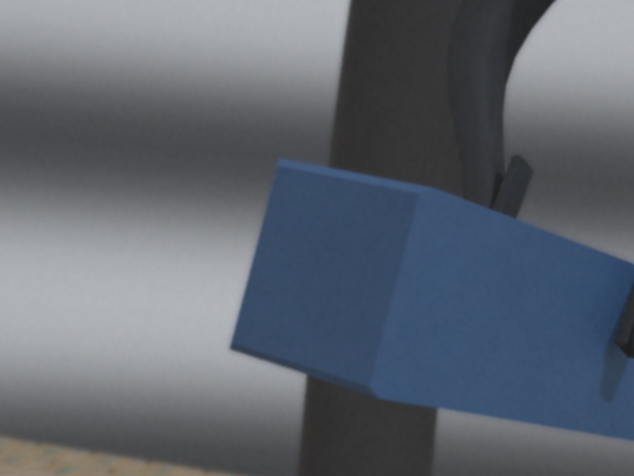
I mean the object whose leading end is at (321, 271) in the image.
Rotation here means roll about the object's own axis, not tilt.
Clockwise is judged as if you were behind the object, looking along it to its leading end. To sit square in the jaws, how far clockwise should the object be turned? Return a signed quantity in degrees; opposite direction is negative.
6
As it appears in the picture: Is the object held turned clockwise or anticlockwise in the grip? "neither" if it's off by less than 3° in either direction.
clockwise
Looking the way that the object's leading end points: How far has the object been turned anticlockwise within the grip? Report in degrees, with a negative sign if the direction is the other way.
6
